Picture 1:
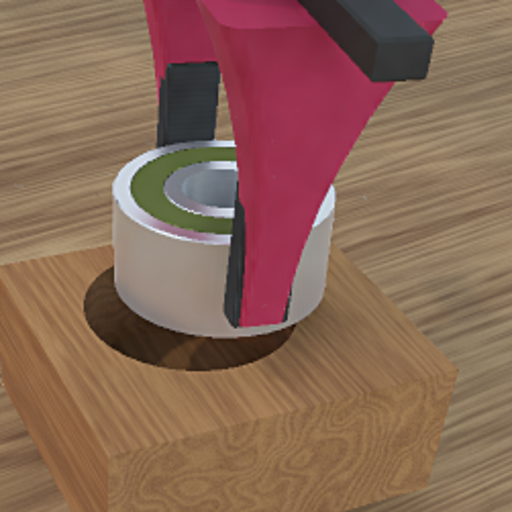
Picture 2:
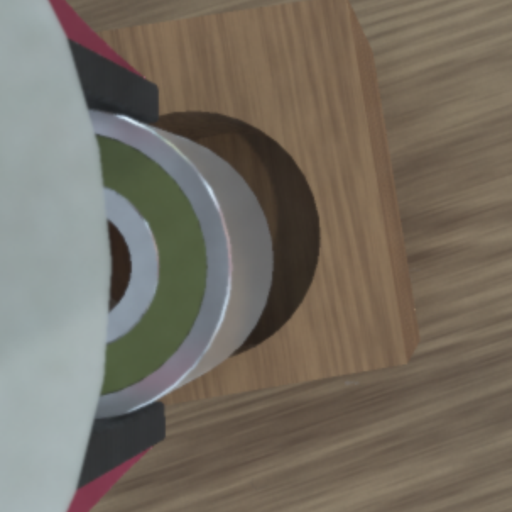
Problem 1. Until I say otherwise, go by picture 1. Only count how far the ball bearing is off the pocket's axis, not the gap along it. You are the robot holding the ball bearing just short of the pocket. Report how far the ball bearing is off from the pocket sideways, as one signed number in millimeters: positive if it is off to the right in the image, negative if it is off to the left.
+5.8 mm

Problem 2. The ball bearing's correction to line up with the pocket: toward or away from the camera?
Toward

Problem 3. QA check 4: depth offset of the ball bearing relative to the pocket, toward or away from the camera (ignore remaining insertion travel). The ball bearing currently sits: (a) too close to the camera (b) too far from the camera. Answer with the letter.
b

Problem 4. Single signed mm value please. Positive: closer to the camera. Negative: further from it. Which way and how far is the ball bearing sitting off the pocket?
-6.3

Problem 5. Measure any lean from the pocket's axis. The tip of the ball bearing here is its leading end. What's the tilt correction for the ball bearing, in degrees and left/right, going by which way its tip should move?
2° left

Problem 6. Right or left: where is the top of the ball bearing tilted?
left
